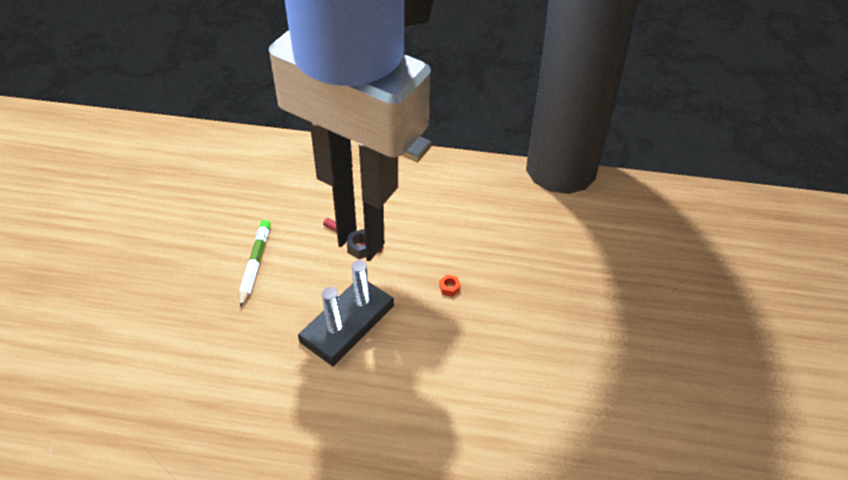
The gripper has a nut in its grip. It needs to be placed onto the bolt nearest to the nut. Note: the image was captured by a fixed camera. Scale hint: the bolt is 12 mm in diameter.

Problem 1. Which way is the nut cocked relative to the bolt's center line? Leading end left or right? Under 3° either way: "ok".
ok
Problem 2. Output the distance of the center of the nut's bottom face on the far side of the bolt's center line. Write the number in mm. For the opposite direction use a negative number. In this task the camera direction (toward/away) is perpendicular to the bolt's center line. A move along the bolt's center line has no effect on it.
1.3
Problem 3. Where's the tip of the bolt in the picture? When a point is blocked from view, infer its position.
(359, 265)
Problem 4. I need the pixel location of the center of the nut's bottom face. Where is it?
(361, 249)
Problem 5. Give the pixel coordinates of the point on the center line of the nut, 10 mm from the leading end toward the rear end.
(360, 239)
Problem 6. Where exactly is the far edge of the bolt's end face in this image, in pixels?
(358, 259)
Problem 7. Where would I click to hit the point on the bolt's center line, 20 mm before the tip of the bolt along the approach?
(357, 248)
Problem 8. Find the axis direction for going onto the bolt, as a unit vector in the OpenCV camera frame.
[-0.02, 0.66, 0.75]
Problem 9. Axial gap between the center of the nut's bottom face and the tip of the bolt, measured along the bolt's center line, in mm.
17.8 mm
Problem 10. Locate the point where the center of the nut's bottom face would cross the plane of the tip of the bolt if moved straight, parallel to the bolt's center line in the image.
(362, 264)
